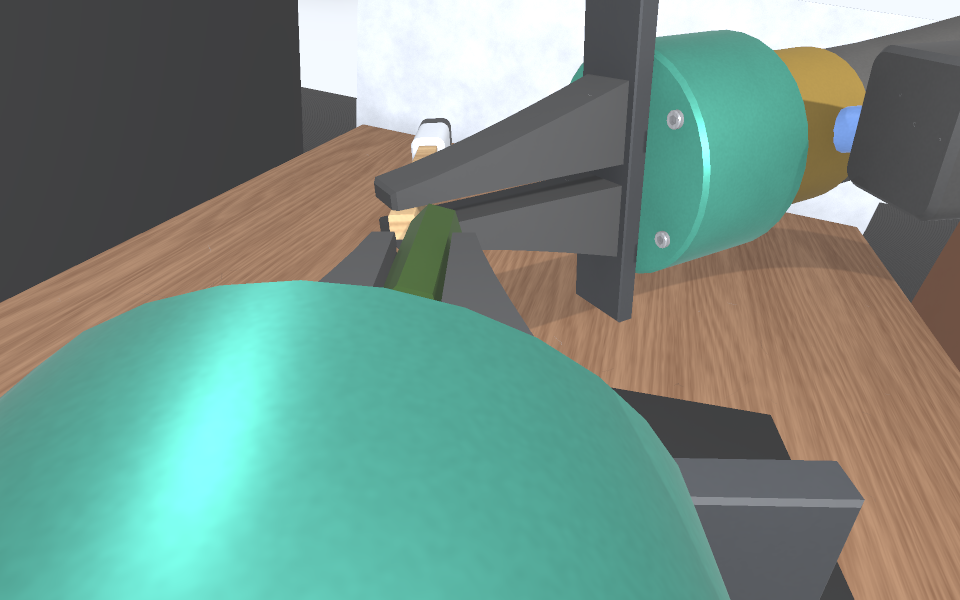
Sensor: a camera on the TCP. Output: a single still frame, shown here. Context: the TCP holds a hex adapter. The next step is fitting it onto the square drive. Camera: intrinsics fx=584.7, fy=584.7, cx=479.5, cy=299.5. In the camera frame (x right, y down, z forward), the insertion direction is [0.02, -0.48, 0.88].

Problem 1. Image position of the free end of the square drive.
(402, 227)
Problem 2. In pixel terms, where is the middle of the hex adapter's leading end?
(437, 227)
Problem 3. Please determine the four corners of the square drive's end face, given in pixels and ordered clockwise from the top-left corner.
(387, 215), (414, 214), (416, 238), (391, 239)
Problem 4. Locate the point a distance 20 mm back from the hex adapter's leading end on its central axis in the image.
(425, 263)
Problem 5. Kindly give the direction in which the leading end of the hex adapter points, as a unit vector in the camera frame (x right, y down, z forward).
[0.06, -0.48, 0.87]
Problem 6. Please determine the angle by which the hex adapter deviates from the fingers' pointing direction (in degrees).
2
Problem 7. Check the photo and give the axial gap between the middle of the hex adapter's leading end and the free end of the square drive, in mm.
1.2
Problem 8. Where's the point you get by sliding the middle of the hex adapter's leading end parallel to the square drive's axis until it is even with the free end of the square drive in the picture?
(437, 225)
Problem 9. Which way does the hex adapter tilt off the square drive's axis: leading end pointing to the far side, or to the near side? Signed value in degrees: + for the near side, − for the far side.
1
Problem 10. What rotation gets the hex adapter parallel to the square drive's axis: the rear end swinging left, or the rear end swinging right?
right
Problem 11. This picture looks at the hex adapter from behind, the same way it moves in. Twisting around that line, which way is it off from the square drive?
Clockwise.
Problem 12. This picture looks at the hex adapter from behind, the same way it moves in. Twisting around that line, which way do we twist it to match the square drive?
Counterclockwise.
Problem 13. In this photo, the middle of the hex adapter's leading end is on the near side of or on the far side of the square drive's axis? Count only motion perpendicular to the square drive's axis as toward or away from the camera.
near side
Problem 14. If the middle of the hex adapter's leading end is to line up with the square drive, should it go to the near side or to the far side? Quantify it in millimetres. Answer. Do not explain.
3.0 mm to the far side
